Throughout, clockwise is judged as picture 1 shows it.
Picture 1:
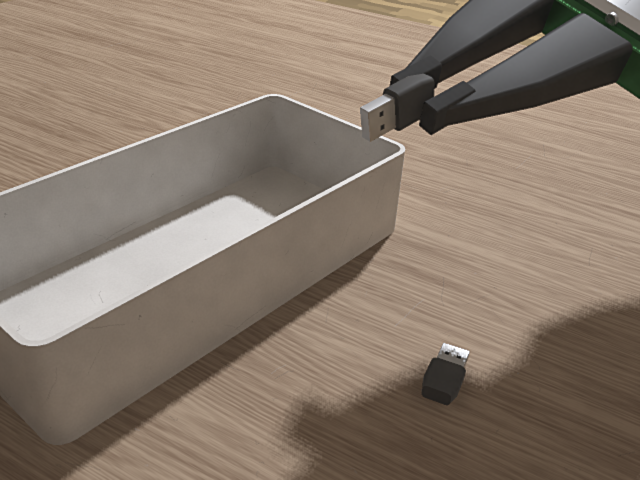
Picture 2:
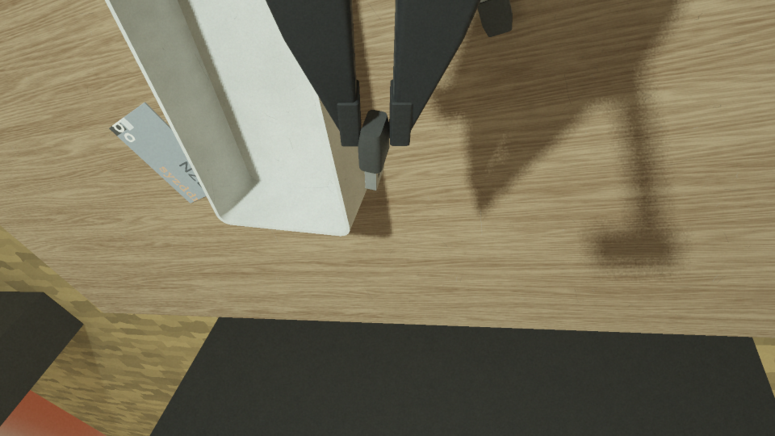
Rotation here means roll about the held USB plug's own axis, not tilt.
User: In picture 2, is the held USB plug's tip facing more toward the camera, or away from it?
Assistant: Away

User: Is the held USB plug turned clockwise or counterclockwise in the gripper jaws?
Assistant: Counterclockwise

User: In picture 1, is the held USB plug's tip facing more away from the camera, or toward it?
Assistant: Toward
